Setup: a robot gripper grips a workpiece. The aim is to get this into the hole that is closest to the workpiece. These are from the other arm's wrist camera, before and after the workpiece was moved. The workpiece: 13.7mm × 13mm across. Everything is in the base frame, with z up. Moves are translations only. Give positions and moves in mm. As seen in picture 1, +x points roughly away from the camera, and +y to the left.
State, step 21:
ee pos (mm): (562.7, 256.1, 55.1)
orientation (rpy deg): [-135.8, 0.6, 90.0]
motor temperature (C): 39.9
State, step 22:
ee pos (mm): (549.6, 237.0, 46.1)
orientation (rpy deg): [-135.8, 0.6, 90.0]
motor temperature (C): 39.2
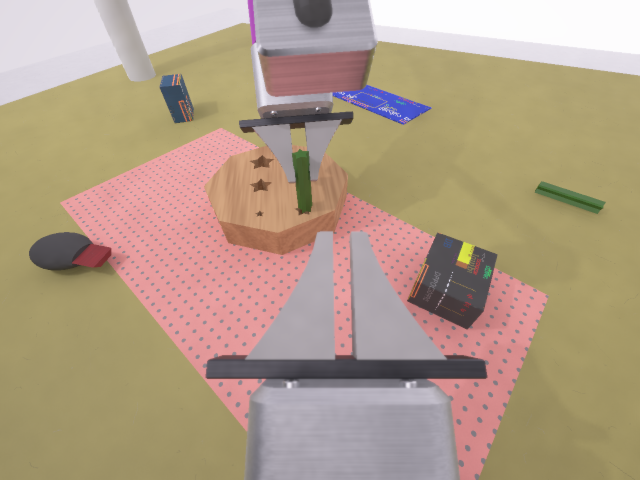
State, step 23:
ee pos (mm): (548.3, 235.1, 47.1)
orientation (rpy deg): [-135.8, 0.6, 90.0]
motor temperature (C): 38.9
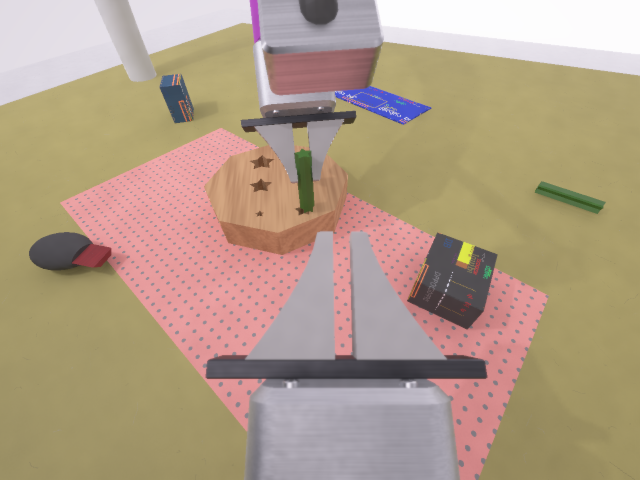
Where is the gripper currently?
(548.3, 235.1, 47.1)
